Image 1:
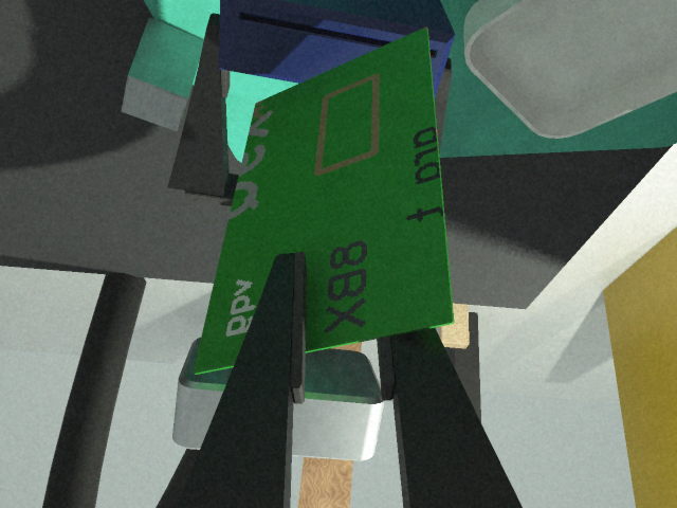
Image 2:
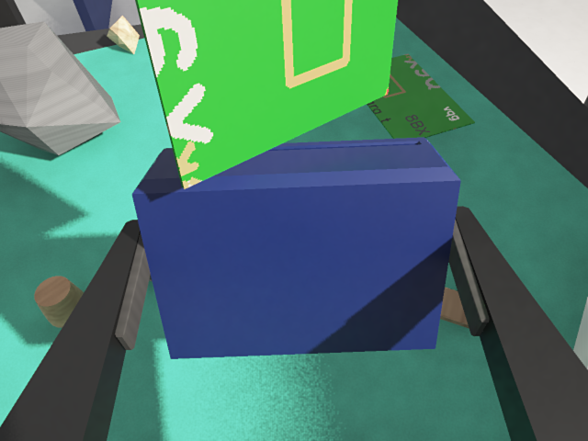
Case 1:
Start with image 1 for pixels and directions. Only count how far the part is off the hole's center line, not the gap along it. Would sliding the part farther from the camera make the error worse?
Yes
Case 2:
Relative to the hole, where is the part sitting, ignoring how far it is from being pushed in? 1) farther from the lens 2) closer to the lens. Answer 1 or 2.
1
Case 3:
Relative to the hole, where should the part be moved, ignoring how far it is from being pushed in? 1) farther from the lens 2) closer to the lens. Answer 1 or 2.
2
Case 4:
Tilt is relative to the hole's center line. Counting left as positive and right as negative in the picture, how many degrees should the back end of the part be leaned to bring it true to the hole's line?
-1.8°
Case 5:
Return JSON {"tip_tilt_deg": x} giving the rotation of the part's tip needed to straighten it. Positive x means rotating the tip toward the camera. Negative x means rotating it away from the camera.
{"tip_tilt_deg": -12.3}
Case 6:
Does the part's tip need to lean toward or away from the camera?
It needs to lean away from the camera.
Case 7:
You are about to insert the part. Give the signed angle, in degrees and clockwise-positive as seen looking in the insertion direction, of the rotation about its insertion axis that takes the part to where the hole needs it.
+38.3°
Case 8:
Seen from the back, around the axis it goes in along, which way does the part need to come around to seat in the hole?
Clockwise
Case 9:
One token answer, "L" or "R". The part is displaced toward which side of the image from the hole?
L
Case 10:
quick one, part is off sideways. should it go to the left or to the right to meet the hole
to the right
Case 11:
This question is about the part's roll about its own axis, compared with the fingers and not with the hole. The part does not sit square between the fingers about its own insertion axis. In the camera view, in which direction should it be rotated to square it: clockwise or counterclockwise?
Clockwise
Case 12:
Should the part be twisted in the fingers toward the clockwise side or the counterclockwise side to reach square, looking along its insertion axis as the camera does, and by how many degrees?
the clockwise side, 27.3 degrees
